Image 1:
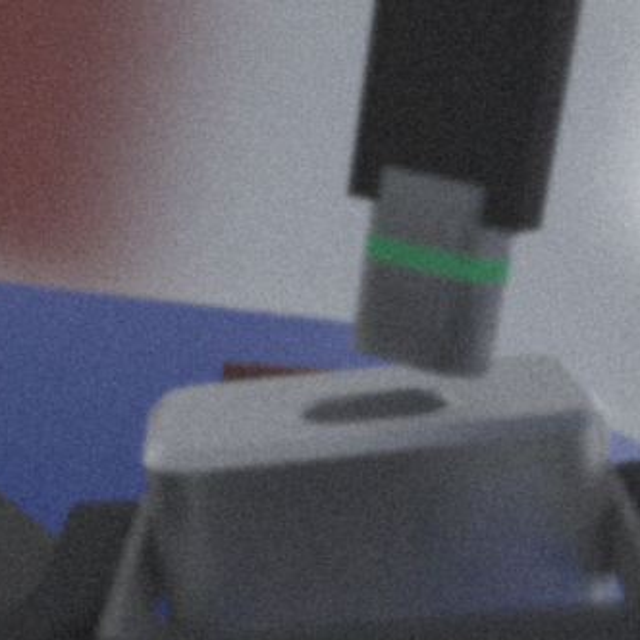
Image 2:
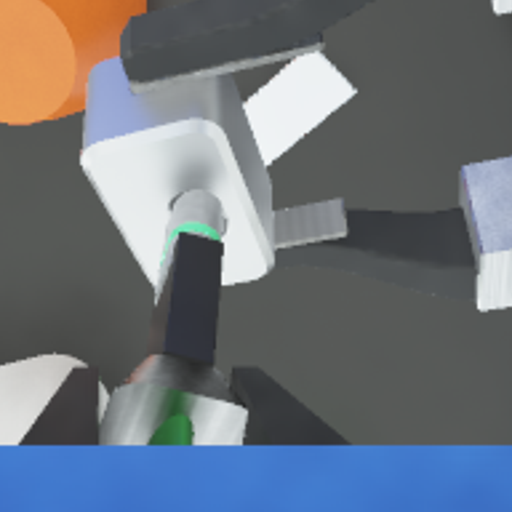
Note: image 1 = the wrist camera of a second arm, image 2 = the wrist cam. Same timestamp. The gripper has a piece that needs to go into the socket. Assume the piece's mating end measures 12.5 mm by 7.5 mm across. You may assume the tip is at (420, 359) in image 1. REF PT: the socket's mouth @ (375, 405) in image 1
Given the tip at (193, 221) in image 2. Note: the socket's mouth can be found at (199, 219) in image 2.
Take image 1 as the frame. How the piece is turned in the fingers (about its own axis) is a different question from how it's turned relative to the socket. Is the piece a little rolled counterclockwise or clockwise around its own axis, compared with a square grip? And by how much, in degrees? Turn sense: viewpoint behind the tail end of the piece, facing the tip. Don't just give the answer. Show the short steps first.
Across its tip, its midline runs from (358, 343) to (483, 376)
Square in the fingers, that would run from (353, 345) to (487, 373)
So it's rolled about 12° clockwise
Answer: 12 degrees clockwise
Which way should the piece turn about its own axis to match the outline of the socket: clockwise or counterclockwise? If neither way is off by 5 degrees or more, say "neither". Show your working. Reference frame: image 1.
Across its tip, its midline runs from (358, 343) to (483, 376)
Matched to the socket, that would run from (351, 351) to (486, 368)
So it's rolled about 33° clockwise
Answer: Counterclockwise
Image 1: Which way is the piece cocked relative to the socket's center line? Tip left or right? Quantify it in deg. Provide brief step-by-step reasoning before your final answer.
Tip at (420, 359)
20 mm back along its center line: (459, 120)
If it were straight, that would be at (402, 117)
The difference has a component of 56.1 px right
At about 12.51 px/mm, that's 56.1 / 12.51 = 4.5 mm
Its tail end leans asin(4.5 / 20) = 13° that way, so its tip points left
Answer: 13 degrees left
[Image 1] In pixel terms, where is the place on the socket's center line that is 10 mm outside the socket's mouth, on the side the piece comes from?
(365, 290)
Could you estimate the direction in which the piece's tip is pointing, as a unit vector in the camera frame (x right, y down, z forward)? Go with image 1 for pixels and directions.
[-0.17, 0.94, 0.30]
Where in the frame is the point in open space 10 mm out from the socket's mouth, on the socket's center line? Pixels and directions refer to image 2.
(198, 270)
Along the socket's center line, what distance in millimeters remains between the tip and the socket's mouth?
3.7 mm
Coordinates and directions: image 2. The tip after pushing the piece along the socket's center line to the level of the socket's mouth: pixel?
(194, 202)
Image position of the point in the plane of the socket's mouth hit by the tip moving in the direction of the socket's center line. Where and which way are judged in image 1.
(423, 402)
